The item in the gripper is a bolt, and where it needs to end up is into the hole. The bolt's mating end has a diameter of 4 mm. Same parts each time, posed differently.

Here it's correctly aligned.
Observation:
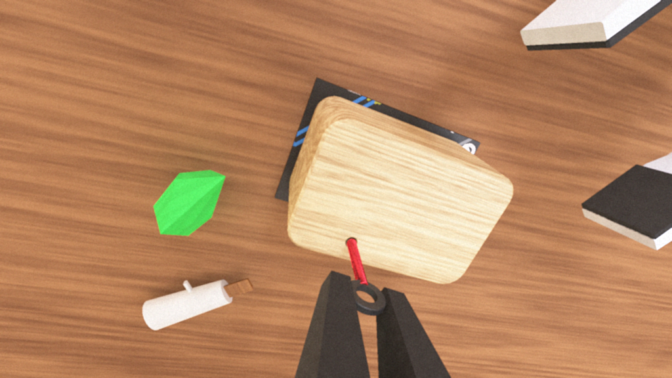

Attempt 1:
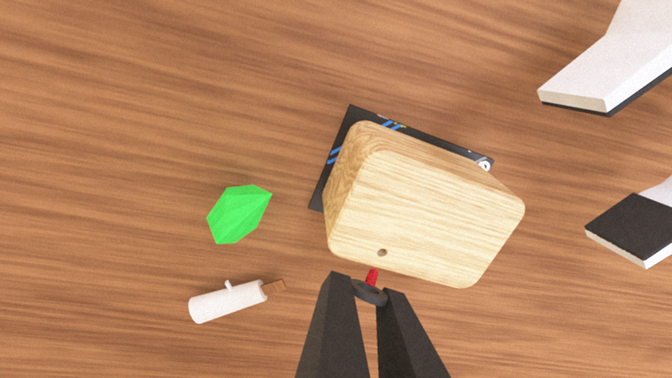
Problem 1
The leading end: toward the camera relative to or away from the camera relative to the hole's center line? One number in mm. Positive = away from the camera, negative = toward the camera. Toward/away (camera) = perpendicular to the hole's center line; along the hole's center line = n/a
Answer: -5.9
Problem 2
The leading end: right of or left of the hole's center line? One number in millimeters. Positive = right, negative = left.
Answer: -6.3
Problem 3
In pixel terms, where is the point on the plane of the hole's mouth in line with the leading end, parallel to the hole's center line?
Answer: [366, 247]

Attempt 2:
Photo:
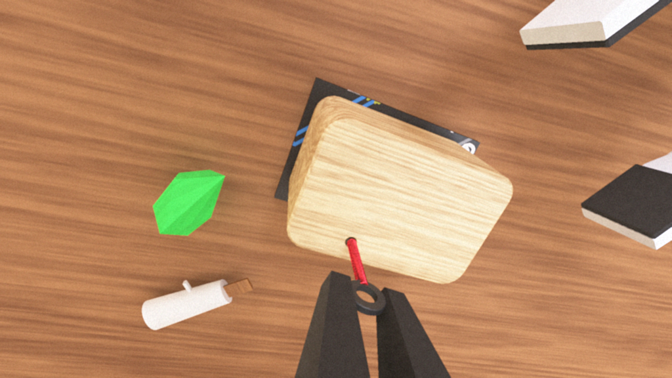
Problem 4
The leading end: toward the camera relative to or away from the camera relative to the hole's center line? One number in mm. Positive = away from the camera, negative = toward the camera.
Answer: 0.2
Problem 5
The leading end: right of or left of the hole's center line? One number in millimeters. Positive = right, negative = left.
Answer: 0.3
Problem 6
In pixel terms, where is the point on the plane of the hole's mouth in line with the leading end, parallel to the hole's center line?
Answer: [351, 242]

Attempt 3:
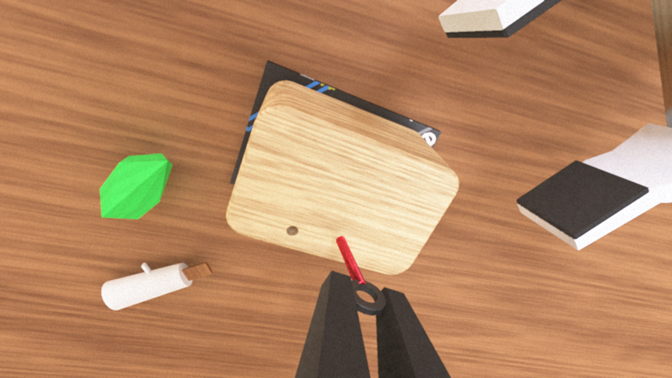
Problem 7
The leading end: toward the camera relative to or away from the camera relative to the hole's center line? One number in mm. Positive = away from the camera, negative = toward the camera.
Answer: 3.1
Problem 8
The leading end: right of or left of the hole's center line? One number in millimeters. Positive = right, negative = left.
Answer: 19.0
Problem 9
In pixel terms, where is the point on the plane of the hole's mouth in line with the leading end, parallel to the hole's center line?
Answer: [339, 234]

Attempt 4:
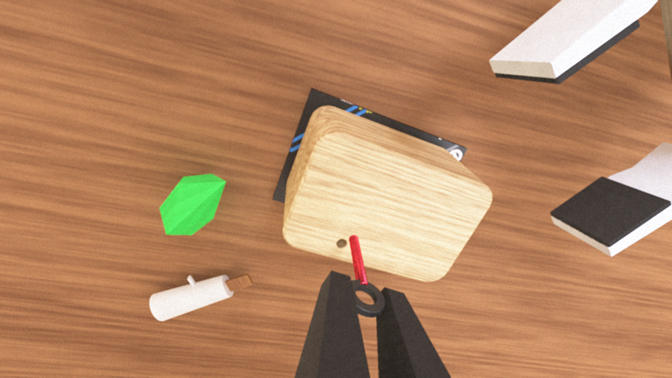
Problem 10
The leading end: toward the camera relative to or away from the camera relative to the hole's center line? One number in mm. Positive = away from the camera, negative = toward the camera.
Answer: -8.5
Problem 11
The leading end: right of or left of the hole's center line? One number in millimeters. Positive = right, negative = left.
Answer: 5.3
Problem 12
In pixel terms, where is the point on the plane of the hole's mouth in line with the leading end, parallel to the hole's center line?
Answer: [350, 225]

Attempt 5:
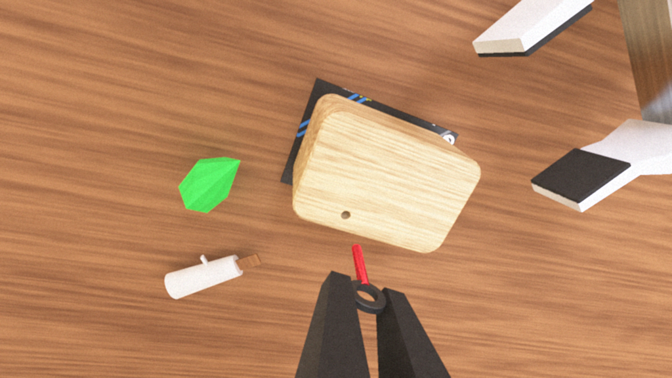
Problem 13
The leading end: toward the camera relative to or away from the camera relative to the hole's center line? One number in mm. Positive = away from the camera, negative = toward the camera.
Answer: -0.8
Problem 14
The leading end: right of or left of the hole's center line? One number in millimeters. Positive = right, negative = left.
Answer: 0.8
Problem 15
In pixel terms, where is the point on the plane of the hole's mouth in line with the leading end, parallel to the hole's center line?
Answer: [346, 213]

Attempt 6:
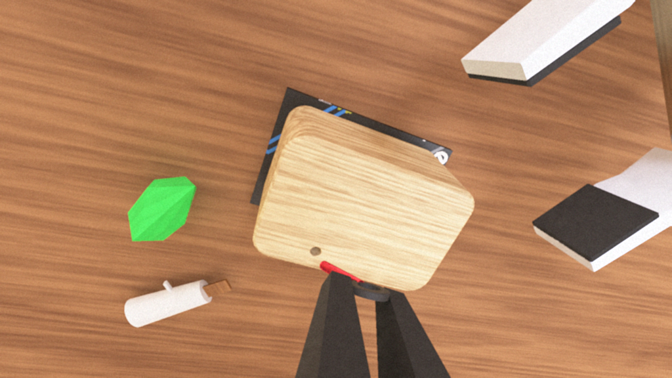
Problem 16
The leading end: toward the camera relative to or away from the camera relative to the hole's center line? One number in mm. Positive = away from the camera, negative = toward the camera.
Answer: 1.3
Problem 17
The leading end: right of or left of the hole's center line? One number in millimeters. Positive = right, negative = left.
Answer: 2.8
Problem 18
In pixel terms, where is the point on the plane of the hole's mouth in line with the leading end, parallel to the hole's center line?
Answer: [322, 253]
